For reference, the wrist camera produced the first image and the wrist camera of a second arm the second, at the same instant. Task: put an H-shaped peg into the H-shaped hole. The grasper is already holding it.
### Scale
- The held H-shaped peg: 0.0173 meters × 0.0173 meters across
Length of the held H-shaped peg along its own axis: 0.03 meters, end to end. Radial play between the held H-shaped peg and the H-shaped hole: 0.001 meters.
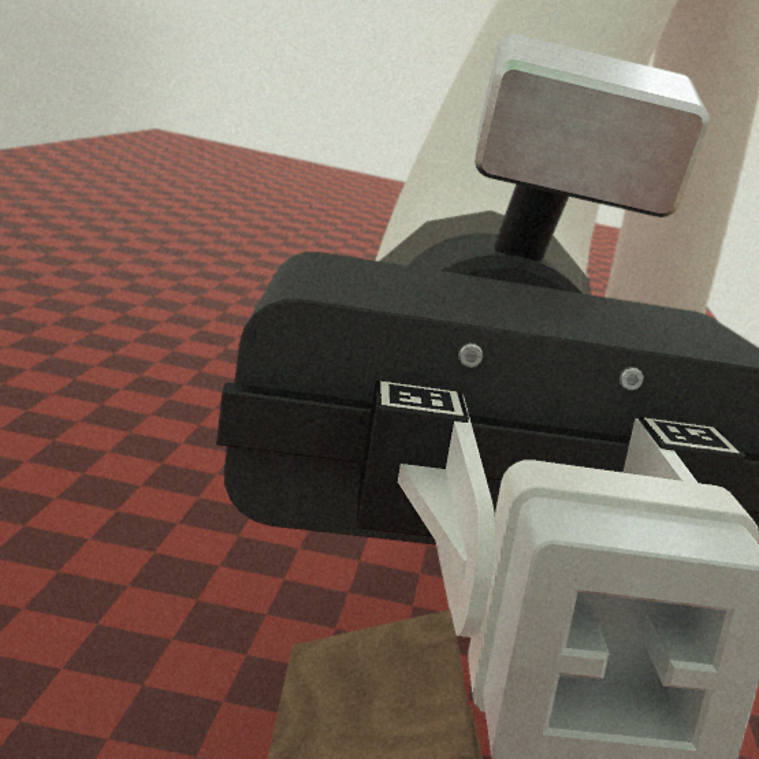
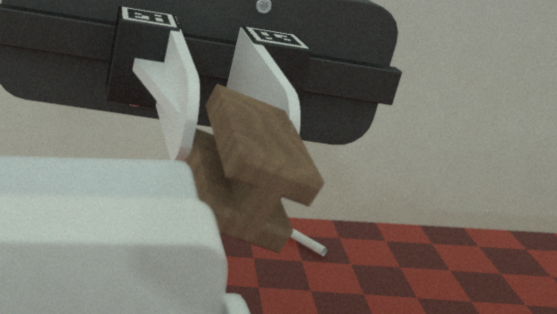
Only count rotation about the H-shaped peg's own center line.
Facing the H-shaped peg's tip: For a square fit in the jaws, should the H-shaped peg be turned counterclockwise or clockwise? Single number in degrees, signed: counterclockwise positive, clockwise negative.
+14
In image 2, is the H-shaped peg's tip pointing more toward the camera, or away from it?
toward
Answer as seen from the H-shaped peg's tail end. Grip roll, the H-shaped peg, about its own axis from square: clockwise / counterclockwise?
counterclockwise
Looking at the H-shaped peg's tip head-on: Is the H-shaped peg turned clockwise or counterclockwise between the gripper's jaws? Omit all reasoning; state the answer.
clockwise
